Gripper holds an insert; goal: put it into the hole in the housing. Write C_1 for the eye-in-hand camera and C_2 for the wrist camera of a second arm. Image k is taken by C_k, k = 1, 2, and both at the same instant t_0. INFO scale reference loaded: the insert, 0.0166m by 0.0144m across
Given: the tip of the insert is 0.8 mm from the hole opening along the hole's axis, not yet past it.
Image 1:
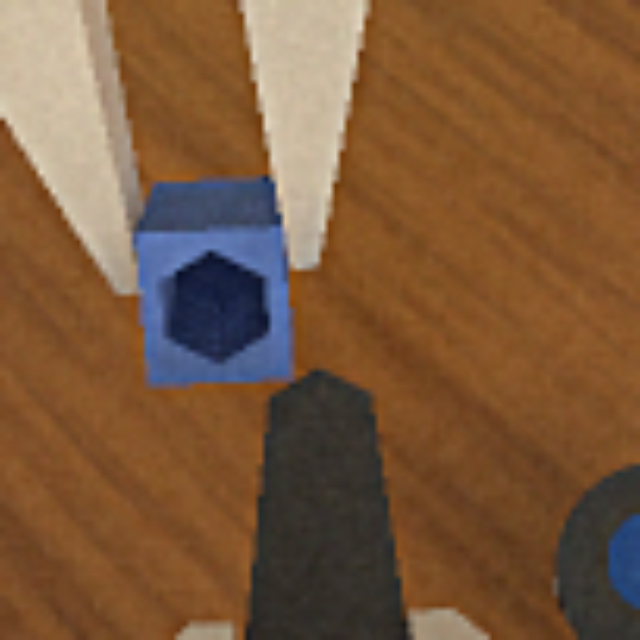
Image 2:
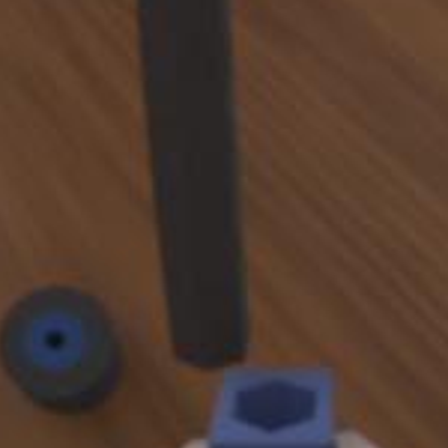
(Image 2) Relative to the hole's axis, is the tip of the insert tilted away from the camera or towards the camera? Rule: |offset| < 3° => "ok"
Away
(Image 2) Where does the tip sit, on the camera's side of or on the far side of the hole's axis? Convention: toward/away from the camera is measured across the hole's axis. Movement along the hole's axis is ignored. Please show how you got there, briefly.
Image 2: tip at x=212, y=350, hole at x=274, y=404
Image 1: tip at x=321, y=421, hole at x=214, y=308
Let g be the gap along the axis, d the offset away from image 2's camera, and s the offset to the right in image 2
s ≈ -10.5 mm
In image 2 it looks 11.9 mm out along the axis: 0.81 g + 0.59 d + 0.03 s = 11.9
In image 1 it looks 14.4 mm out along the axis: 0.32 g + 0.89 d + 0.33 s = 14.4
Solving: g = 0.6 mm, d = 19.8 mm
Answer: Far side
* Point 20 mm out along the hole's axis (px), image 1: x=208, y=357
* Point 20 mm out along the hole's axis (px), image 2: x=267, y=308
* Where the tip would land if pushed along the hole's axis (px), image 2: x=212, y=353
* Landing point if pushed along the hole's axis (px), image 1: x=320, y=419
